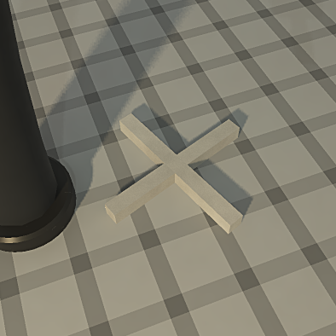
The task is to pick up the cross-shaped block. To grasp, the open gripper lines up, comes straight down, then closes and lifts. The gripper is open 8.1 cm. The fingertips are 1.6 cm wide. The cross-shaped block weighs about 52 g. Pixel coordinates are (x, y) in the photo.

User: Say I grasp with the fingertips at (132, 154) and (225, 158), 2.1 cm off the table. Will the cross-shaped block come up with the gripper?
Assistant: No.
